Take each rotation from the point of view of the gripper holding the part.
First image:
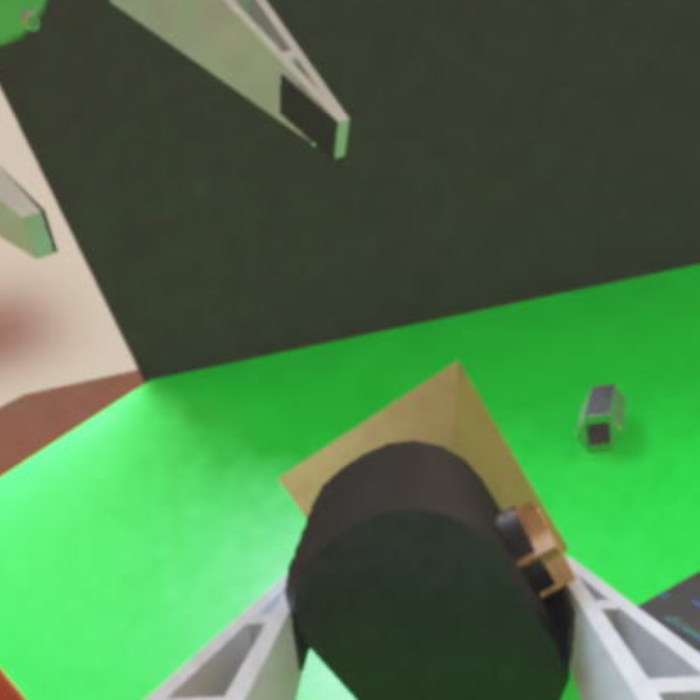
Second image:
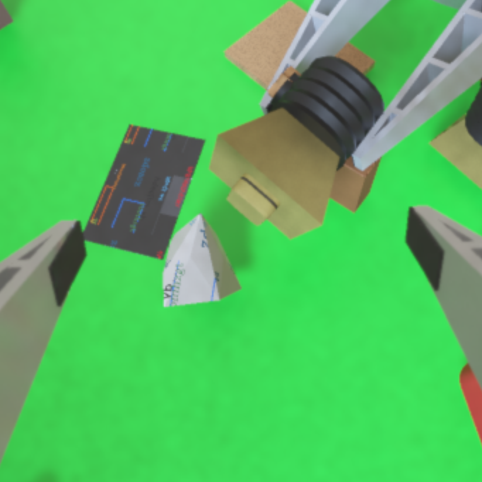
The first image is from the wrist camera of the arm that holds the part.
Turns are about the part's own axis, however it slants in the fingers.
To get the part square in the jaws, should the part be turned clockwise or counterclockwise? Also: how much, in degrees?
clockwise, 30°

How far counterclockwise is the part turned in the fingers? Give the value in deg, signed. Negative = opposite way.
30
